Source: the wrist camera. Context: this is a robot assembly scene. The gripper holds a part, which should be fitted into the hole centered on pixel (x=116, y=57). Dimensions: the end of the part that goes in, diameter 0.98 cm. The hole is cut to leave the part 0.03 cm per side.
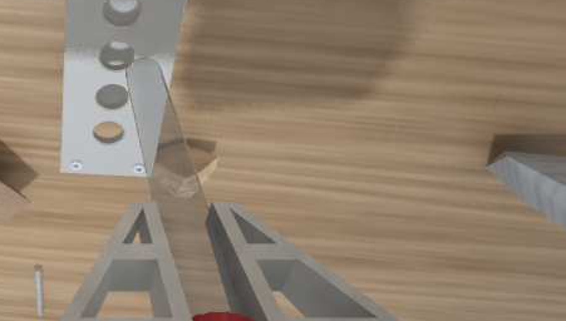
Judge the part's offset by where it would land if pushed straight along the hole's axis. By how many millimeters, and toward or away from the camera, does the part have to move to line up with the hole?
2.1 mm away from the camera.

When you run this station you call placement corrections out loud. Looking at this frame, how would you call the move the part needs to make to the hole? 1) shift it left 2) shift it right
1

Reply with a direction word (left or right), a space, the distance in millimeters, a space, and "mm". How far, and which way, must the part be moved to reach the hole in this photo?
left 6.5 mm

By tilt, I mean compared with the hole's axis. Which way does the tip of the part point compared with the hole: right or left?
Left

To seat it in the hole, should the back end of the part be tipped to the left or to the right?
left
